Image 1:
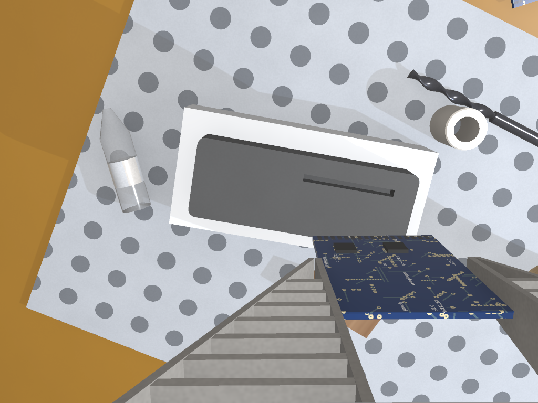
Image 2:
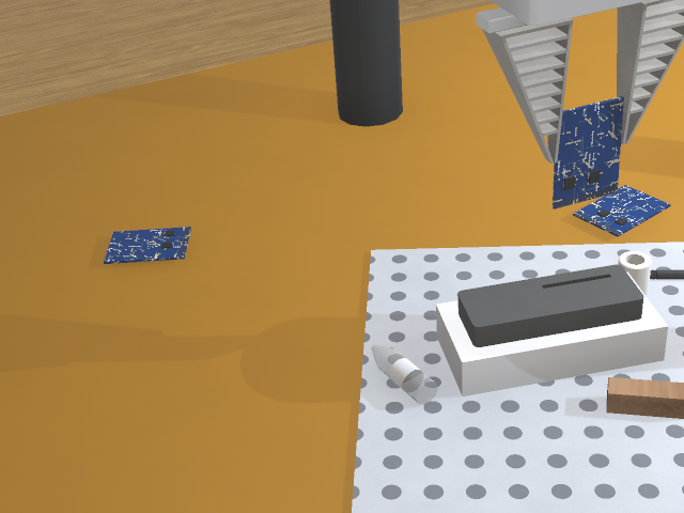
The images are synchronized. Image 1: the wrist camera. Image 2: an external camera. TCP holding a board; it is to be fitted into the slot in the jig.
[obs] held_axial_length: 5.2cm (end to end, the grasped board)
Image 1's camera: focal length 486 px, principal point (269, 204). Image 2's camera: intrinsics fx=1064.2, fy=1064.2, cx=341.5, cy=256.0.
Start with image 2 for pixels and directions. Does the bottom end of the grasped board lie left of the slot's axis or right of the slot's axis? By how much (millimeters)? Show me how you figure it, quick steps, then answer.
Leading end at (585, 200), slot at (576, 281)
Gap along the axis ≈ 52.4 mm
Pushed straight in, it lands at (579, 286)
Its miss has a component of 3.6 px right
Scale that way ≈ 1.94 px/mm
Offset = 3.6 / 1.94 = 1.9 mm
=> Right, 1.9 mm
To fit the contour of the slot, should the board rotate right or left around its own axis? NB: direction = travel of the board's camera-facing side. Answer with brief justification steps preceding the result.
Across its leading end, its midline runs from (553, 209) to (616, 191)
Matched to the slot, that would run from (550, 205) to (619, 194)
So it's rolled about 11° right
=> Left
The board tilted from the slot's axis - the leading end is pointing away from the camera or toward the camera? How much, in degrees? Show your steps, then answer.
If it were straight, the board would be seen about 59° from end-on
It's seen about 60° from end-on
Its rear end leans 60 - 59 = 1° away from the camera, so its leading end points toward the camera
=> Toward, 1°
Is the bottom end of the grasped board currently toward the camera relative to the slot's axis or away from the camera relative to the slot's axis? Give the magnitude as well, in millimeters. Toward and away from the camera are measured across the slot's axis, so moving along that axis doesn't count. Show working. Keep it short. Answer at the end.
Image 2: leading end at (585, 200), slot at (576, 281)
Image 1: leading end at (371, 237), slot at (348, 185)
Let g be the gap along the axis, d the offset away from image 2's camera, and s the offset to the right in image 2
s ≈ 1.8 mm
In image 2 it looks 40.6 mm out along the axis: 0.82 g + 0.57 d = 40.6
In image 1 it looks -3.3 mm across the axis (right is positive): 0.93 d + 0.36 s = -3.3
Solving: g = 52.5 mm, d = -4.2 mm
=> Toward, 4.2 mm
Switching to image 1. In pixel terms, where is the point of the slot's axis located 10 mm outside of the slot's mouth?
(352, 191)
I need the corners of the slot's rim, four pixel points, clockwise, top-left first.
(304, 174), (394, 190), (393, 197), (302, 181)
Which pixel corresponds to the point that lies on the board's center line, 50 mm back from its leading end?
(420, 311)
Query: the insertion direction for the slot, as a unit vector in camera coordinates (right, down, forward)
[0.01, -0.25, 0.97]
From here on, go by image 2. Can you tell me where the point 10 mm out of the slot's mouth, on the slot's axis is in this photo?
(577, 265)
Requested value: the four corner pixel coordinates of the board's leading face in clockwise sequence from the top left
(552, 208), (615, 190), (617, 192), (554, 209)
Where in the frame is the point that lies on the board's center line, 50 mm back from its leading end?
(589, 108)
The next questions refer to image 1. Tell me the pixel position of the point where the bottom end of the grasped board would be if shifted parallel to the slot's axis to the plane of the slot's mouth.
(346, 196)
